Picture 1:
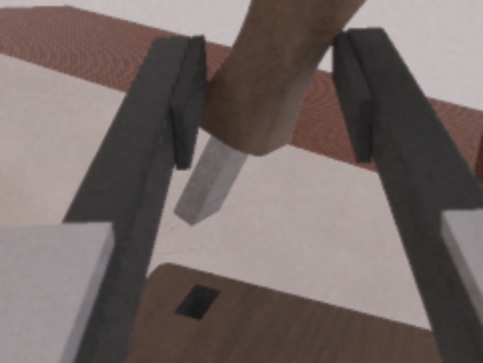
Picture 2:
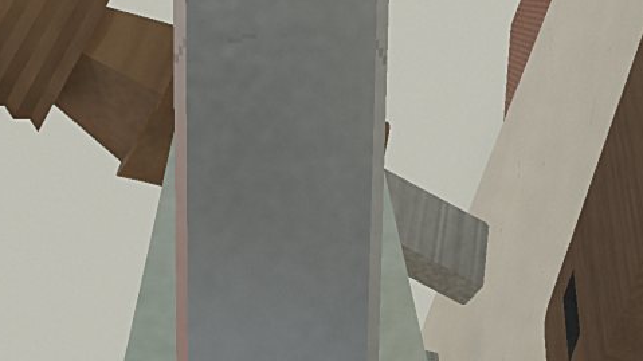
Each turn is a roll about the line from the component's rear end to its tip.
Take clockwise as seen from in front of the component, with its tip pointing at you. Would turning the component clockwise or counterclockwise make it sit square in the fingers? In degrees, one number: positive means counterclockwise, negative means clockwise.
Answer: -24
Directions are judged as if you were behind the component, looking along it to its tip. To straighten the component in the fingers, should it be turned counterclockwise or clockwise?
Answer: counterclockwise
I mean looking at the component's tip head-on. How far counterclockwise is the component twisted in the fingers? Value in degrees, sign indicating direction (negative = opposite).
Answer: 24
